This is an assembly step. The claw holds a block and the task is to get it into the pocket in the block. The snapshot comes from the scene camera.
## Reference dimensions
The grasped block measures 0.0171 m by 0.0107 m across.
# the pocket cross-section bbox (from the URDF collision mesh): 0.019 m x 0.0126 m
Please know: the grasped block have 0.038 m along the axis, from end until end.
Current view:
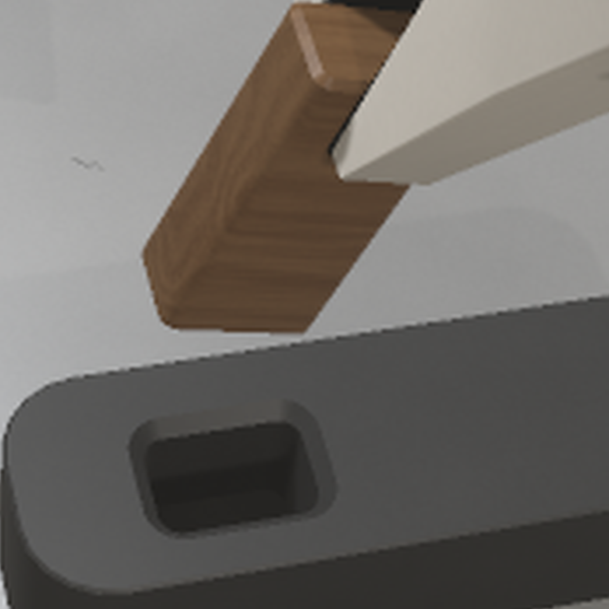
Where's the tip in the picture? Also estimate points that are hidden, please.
(222, 293)

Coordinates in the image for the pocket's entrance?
(232, 467)

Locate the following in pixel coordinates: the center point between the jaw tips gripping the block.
(354, 108)

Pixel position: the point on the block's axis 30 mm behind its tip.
(347, 104)

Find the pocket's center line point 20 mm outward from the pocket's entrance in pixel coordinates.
(250, 371)

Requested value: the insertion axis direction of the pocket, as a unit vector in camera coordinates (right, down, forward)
[-0.07, 0.61, 0.79]

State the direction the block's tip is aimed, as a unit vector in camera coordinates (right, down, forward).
[-0.37, 0.62, 0.70]

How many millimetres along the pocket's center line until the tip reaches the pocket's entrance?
37.0 mm

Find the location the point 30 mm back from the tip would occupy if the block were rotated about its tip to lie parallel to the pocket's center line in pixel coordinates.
(253, 105)

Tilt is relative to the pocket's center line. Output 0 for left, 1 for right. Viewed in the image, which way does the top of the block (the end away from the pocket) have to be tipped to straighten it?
0

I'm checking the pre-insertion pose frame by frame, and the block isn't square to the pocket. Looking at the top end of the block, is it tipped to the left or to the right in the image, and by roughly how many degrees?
To the right, about 17°

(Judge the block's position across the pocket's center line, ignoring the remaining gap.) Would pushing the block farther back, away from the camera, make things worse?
No

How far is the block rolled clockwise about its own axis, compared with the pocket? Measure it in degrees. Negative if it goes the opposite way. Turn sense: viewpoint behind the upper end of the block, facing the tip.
0

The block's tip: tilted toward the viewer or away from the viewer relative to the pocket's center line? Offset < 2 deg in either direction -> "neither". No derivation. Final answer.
toward

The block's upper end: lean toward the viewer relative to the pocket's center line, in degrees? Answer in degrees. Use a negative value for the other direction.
-6
